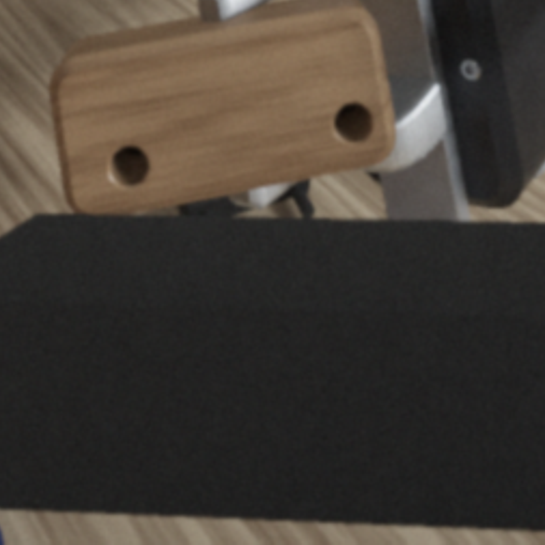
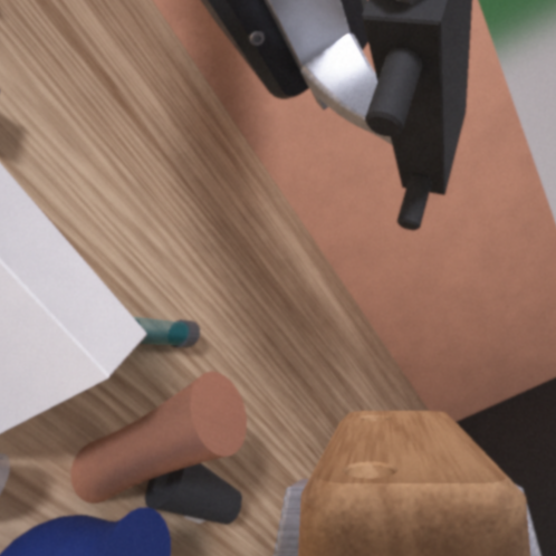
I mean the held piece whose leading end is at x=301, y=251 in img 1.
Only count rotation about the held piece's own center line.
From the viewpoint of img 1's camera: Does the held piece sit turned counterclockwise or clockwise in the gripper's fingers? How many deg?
0 degrees

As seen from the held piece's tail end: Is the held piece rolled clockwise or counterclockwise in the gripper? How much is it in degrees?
0 degrees
